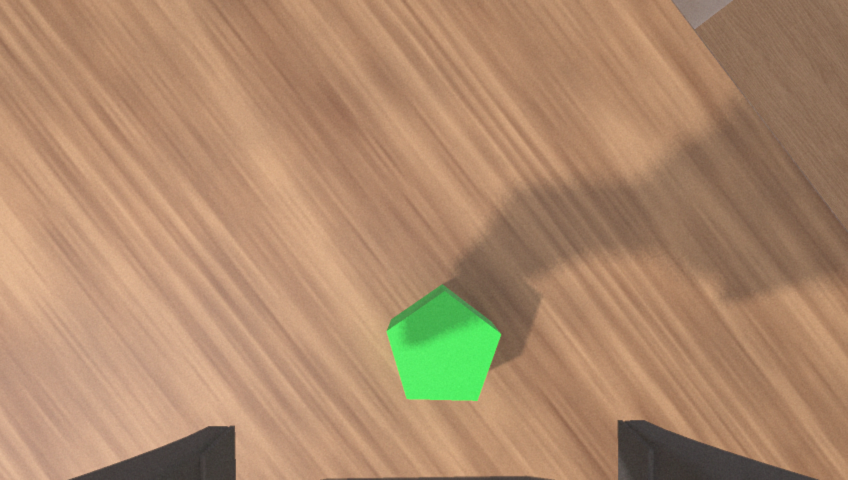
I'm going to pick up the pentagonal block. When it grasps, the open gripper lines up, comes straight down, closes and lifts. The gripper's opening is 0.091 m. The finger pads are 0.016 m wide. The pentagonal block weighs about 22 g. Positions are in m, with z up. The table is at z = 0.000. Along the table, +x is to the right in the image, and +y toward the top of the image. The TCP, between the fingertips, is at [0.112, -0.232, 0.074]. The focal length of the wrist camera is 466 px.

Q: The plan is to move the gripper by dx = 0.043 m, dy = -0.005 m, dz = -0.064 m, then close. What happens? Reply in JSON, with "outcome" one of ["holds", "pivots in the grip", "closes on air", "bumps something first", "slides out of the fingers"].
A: {"outcome": "bumps something first"}

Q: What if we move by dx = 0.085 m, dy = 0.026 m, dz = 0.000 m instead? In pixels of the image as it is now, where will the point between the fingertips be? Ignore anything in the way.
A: [781, 349]
